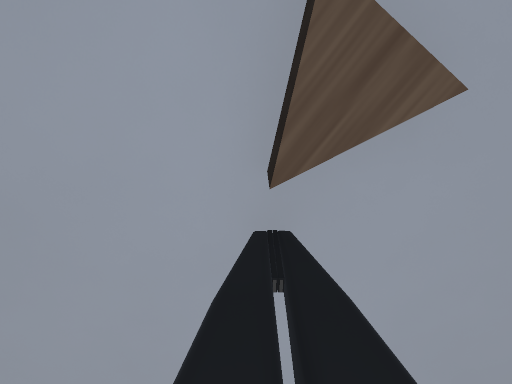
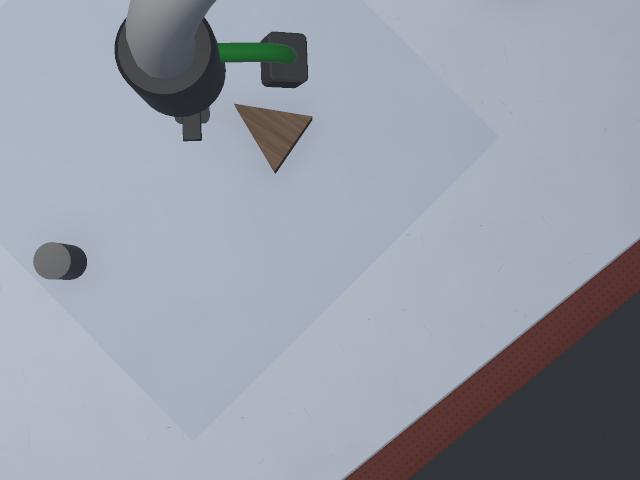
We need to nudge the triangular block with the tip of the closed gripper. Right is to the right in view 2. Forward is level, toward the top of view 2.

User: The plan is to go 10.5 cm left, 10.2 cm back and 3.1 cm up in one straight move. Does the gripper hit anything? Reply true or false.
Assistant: false
